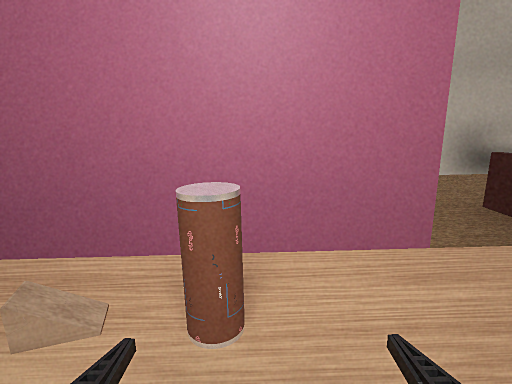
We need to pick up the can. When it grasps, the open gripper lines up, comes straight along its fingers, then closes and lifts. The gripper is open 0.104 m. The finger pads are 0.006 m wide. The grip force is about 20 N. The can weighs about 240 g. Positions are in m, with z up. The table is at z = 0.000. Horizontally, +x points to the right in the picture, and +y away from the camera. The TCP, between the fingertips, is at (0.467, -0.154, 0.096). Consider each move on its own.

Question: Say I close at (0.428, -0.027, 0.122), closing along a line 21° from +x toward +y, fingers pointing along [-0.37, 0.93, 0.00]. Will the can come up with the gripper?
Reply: Yes

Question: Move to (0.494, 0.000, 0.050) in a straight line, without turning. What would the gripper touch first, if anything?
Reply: The can

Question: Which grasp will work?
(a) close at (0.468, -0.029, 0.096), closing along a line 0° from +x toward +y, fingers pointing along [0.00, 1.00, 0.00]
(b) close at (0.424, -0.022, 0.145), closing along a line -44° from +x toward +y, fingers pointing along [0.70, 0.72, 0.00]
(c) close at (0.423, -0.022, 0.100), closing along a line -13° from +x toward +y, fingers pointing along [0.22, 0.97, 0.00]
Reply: (c)
